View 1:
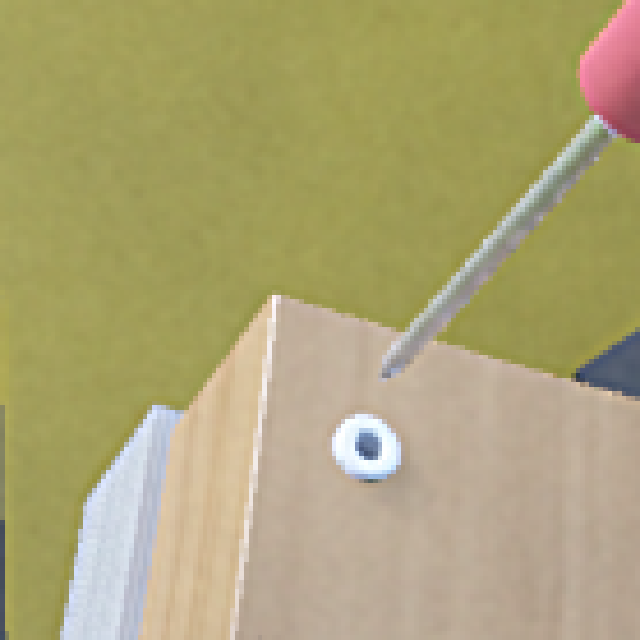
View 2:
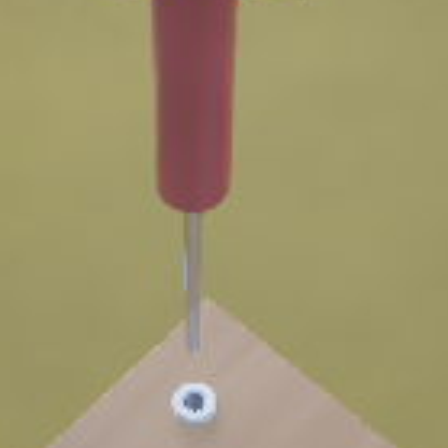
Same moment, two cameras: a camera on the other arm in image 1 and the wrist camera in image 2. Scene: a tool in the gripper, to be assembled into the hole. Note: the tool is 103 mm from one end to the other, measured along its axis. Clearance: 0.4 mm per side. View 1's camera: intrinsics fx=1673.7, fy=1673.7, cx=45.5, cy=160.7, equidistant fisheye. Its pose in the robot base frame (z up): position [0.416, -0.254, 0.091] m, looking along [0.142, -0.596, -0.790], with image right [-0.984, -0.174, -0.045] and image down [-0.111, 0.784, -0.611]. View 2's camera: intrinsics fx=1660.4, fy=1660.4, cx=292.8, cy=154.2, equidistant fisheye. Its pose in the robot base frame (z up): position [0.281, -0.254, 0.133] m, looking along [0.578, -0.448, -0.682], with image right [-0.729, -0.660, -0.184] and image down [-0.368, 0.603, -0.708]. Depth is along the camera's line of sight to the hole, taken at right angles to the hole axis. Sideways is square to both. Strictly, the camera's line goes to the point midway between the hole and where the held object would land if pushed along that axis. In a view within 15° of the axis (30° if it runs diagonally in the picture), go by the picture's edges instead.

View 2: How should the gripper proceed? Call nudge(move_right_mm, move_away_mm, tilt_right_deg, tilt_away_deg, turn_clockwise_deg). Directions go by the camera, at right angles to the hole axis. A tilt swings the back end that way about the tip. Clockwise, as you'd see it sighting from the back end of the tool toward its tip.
nudge(0.1, -3.5, -1, 0, 0)
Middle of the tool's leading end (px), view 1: (379, 379)
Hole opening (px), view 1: (370, 445)
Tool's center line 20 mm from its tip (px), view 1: (488, 258)
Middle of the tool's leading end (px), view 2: (193, 354)
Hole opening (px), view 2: (194, 401)
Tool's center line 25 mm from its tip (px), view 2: (193, 256)
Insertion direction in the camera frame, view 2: [-0.04, 0.57, 0.82]
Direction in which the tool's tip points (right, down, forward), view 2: [-0.05, 0.57, 0.82]
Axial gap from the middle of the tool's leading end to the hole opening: 6.9 mm
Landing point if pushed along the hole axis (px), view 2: (193, 378)
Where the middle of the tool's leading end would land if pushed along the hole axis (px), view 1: (347, 414)
